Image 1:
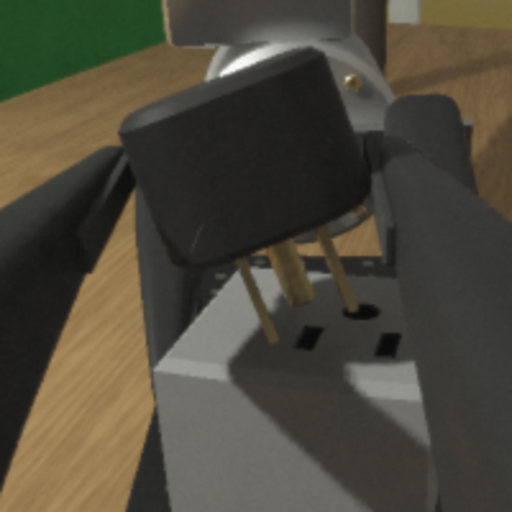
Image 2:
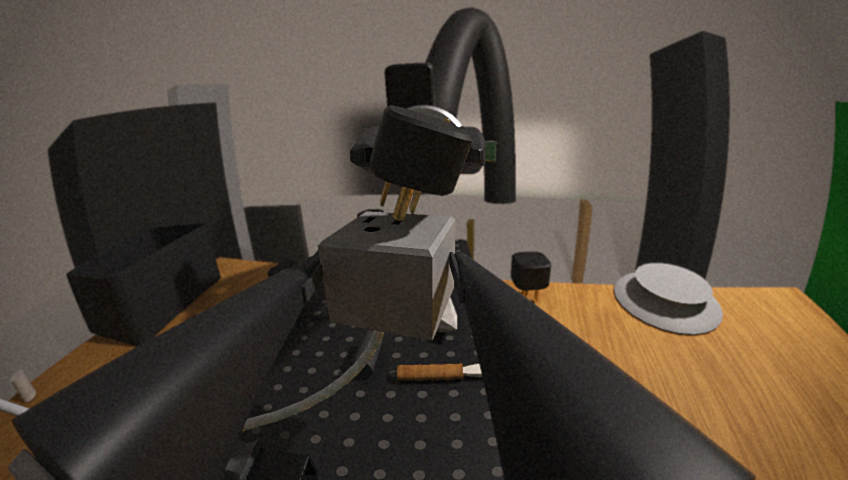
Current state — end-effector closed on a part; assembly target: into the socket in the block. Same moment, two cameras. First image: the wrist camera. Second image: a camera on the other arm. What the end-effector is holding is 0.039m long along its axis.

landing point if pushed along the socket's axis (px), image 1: [308, 335]
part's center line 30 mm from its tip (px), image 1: [237, 136]
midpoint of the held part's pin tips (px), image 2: [397, 212]
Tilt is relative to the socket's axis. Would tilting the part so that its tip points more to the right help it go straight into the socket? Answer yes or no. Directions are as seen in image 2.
yes
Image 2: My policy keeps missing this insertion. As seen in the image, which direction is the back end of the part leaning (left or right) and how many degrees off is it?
Right, 19 degrees
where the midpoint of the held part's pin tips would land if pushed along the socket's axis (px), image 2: [397, 222]
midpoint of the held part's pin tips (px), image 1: [307, 312]
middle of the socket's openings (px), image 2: [378, 224]
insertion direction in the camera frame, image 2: [0.03, 0.93, 0.38]
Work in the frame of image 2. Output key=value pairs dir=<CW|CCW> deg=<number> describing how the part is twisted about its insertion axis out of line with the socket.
dir=CCW deg=24
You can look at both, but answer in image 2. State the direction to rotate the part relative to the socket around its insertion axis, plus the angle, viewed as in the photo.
clockwise, 24°
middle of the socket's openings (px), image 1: [354, 327]
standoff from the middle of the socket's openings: 4.0 mm
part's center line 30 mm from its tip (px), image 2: [420, 141]
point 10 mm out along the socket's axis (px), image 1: [354, 270]
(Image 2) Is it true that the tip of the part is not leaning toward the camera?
Yes
